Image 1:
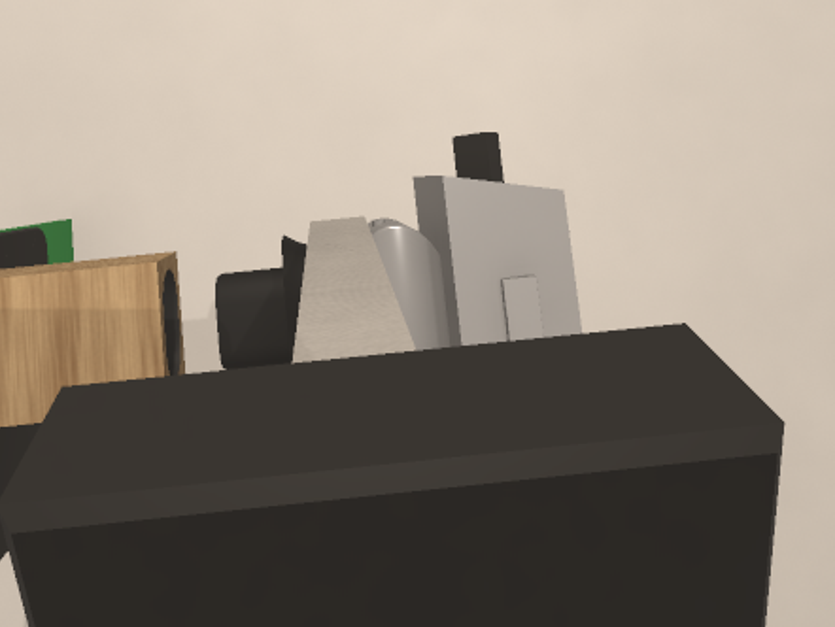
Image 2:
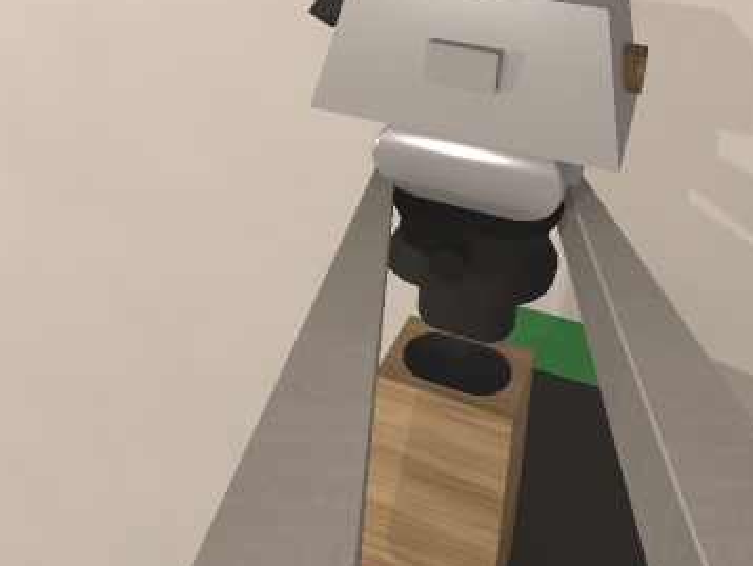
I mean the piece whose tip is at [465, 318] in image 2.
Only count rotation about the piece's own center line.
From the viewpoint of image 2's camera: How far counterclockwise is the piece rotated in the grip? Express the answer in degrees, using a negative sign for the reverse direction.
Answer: -20

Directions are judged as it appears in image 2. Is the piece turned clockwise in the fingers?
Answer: yes

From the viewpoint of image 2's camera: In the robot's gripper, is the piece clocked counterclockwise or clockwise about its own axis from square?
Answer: clockwise
